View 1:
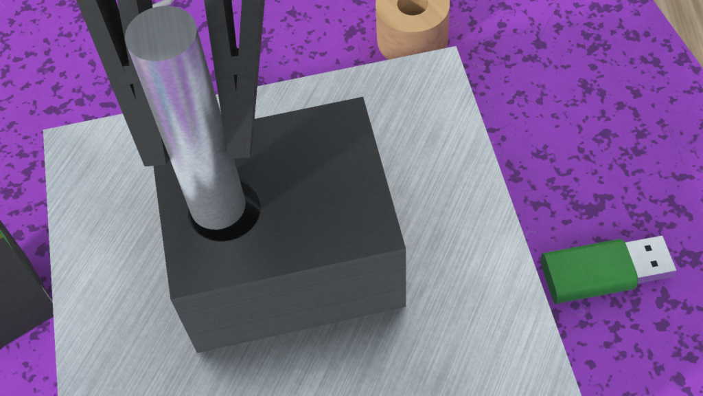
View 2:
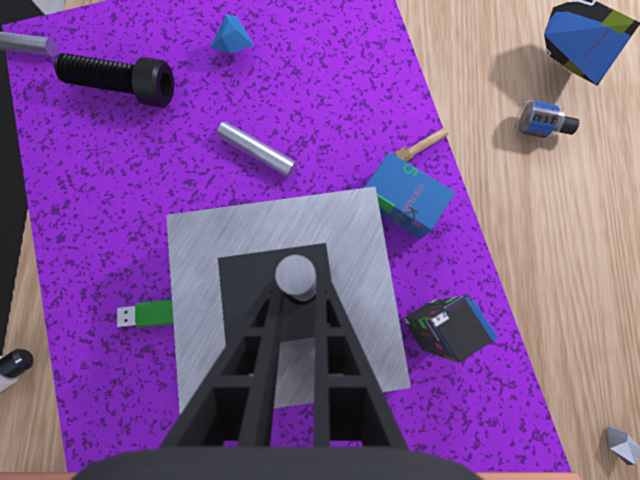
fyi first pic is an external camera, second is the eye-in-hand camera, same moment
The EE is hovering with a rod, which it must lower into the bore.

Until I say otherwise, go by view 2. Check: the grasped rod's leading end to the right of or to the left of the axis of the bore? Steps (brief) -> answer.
Tip at (303, 287), bore at (300, 287)
Gap along the axis ≈ 1.9 mm
Pushed straight in, it lands at (303, 287)
Its miss has a component of 2.8 px right
Scale that way ≈ 2.16 px/mm
Offset = 2.8 / 2.16 = 1.3 mm
=> right
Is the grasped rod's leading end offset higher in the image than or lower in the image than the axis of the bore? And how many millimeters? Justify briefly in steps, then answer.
Tip at (303, 287), bore at (300, 287)
Gap along the axis ≈ 1.9 mm
Pushed straight in, it lands at (303, 287)
Its miss has a component of 0.1 px toward the top of the picture
Scale that way ≈ 2.17 px/mm
Offset = 0.1 / 2.17 = 0.0 mm
=> 0.0 mm
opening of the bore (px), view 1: (225, 208)
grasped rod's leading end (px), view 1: (217, 205)
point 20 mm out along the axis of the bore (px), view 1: (209, 159)
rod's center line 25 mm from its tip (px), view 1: (196, 141)
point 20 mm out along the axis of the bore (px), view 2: (298, 284)
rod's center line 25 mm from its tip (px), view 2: (300, 283)
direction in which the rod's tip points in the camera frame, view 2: [0.00, 0.19, 0.98]
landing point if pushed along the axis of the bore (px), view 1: (219, 209)
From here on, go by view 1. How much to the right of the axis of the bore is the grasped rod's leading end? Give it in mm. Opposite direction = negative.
-1.3
